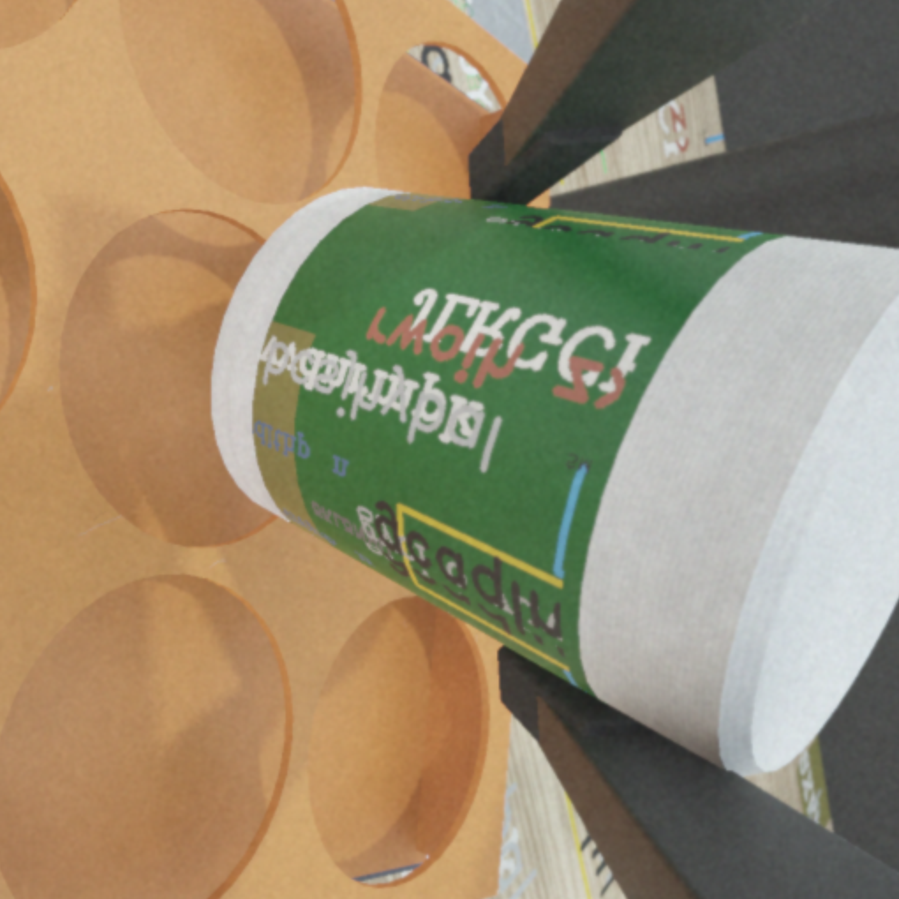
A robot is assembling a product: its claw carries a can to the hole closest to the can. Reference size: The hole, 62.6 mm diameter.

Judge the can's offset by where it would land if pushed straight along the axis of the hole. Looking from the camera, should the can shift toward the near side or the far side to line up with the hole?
Near side

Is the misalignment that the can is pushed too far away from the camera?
Yes

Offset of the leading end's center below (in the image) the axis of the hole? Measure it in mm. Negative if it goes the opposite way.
-1

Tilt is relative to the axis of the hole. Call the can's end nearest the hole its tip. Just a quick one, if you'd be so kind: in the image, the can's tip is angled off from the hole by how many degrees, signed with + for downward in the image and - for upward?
-19°

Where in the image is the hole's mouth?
(211, 378)

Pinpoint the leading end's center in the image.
(336, 357)

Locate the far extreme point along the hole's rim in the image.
(328, 363)

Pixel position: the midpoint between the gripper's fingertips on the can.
(511, 427)

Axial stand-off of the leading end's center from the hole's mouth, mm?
21 mm

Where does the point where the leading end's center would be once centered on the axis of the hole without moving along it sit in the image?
(287, 369)

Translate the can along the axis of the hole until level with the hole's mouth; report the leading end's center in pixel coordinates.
(259, 367)
